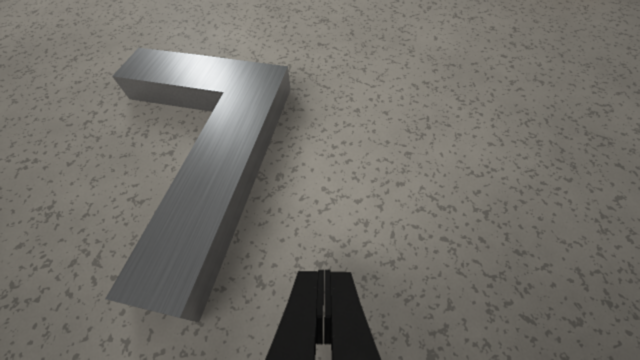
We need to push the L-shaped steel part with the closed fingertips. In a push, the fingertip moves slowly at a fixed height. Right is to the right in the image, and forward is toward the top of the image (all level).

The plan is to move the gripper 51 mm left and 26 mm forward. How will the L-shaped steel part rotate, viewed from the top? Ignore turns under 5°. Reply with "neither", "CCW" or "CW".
CW

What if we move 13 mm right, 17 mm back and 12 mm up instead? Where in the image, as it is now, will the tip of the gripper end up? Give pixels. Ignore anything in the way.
(370, 335)
